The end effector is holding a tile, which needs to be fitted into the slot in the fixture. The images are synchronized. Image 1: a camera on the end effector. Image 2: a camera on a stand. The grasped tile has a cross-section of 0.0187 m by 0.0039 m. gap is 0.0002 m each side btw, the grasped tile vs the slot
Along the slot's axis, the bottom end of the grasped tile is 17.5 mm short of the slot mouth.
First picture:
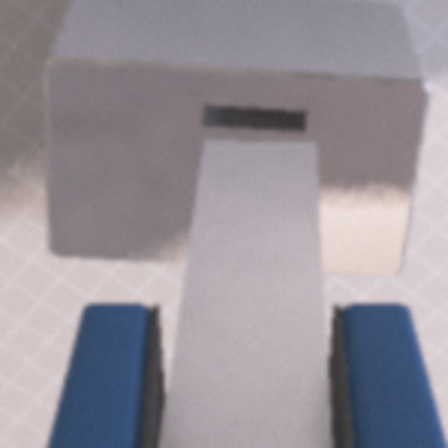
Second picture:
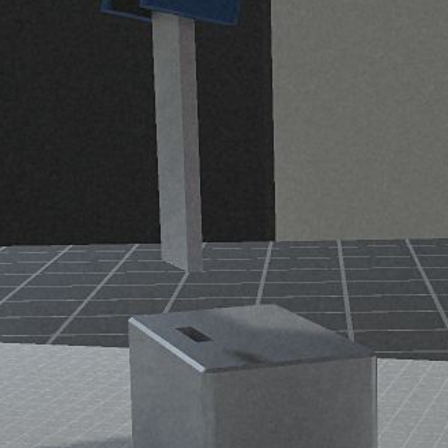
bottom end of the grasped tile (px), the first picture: (260, 151)
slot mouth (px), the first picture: (254, 118)
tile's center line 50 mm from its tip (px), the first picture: (251, 325)
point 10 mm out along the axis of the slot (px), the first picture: (255, 143)
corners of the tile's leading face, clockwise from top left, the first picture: (204, 140), (316, 142), (315, 163), (204, 161)
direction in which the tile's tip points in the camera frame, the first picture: [0.04, -0.46, 0.89]
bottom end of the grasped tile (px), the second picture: (182, 265)
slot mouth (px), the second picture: (194, 334)
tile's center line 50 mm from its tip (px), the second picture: (174, 62)
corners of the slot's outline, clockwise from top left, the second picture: (174, 328), (191, 326), (214, 340), (196, 342)
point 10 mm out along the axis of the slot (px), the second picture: (192, 294)
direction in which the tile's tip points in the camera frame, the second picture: [0.03, 0.98, 0.18]
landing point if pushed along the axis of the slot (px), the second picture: (184, 334)
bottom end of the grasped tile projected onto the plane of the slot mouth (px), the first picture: (258, 106)
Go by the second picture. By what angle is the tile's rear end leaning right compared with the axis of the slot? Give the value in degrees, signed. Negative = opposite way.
0
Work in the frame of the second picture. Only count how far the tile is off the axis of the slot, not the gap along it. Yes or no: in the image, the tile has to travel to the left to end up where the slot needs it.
No
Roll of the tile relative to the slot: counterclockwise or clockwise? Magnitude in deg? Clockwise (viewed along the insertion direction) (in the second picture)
counterclockwise, 4°
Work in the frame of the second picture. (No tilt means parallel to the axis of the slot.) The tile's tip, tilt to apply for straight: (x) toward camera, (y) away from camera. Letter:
x
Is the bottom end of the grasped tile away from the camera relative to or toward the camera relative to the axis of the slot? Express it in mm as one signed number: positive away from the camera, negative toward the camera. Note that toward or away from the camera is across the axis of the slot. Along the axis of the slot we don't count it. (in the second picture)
-0.2
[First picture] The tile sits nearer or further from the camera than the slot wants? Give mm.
Nearer, 2.4 mm.
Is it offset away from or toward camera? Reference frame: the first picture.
Toward
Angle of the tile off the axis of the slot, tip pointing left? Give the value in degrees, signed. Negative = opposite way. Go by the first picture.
-2
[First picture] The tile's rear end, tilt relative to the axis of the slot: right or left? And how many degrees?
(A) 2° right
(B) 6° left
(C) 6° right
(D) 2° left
D
